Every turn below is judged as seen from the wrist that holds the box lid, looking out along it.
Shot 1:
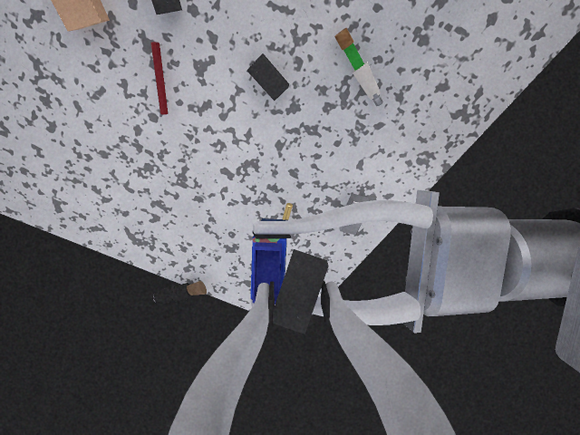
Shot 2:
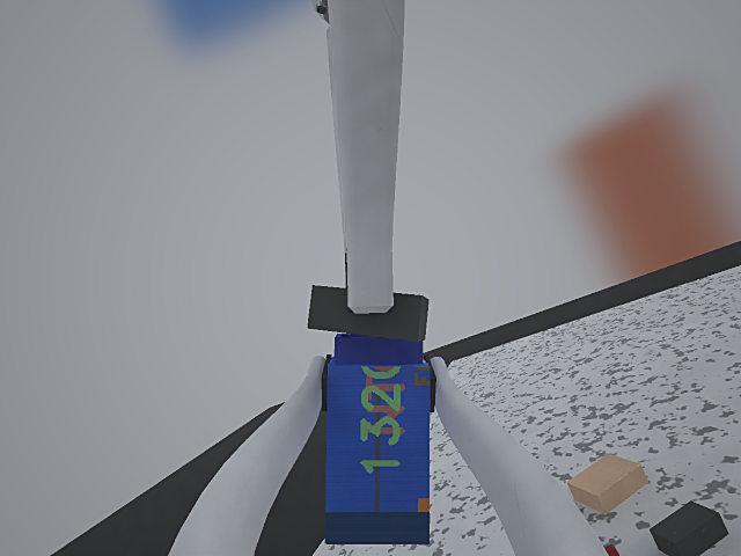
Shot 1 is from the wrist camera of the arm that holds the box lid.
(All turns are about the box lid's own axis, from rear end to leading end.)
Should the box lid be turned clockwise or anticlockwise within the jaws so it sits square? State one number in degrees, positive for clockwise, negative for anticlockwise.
-19
